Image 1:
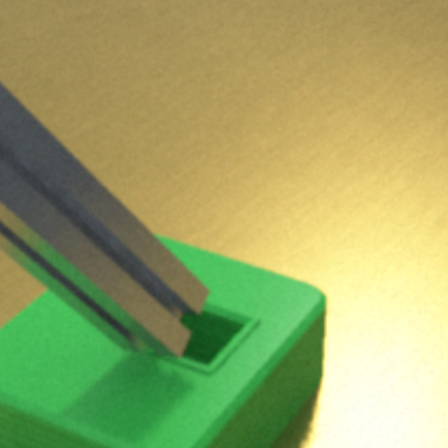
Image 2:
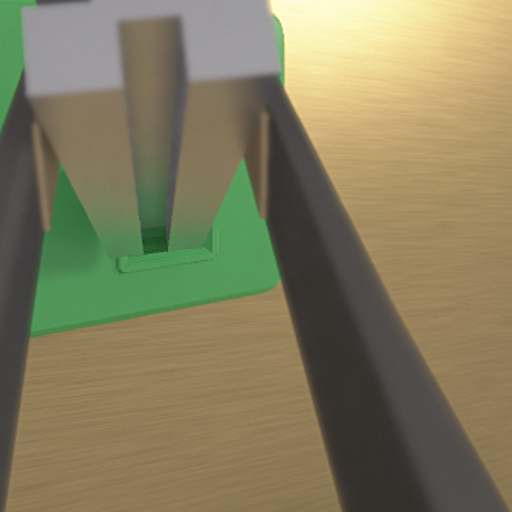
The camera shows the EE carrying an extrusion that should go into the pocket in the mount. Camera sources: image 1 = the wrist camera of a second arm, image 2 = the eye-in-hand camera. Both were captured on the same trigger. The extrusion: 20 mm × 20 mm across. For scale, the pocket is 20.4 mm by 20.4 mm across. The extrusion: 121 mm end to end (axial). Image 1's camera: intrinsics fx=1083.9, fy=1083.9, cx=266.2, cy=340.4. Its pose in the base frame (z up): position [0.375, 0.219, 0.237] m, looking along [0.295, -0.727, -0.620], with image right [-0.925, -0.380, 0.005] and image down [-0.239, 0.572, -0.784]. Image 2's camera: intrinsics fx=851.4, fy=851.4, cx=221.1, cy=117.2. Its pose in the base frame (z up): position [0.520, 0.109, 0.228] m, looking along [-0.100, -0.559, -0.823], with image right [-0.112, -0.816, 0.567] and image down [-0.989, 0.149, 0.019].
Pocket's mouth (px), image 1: (194, 328)
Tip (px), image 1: (166, 320)
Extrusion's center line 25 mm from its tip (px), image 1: (109, 269)
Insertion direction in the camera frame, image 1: [0.00, 0.78, 0.62]
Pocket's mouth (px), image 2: (169, 208)
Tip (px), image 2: (151, 207)
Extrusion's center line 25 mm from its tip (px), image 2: (150, 186)
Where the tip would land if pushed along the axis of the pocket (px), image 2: (132, 203)
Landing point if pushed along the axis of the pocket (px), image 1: (167, 345)

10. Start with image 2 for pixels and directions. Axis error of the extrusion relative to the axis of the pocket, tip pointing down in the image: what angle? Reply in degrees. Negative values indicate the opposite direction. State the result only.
9

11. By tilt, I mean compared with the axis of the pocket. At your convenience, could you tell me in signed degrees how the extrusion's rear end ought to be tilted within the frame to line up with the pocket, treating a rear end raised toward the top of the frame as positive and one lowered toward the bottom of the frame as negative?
-9°

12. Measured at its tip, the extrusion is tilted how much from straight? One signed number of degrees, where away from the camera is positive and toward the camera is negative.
+33°

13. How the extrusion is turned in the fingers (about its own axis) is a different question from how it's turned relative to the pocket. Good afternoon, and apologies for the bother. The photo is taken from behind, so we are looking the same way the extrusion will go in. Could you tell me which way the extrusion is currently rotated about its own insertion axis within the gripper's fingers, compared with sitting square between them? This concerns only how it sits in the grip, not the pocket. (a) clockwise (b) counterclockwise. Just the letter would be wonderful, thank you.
b

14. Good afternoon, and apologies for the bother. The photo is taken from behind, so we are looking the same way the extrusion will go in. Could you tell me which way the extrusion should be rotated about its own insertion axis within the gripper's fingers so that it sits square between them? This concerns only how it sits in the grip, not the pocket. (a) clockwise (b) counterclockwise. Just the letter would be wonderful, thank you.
a

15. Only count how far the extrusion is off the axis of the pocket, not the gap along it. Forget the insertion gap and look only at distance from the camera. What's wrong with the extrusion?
Too close to the camera.

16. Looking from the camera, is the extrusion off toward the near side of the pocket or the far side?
Near side
